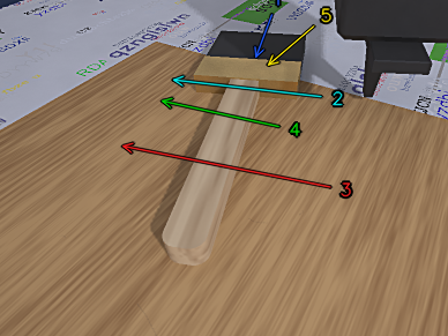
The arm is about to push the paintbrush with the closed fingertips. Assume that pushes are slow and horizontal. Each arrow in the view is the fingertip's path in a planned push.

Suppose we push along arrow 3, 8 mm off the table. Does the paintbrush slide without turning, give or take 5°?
No.
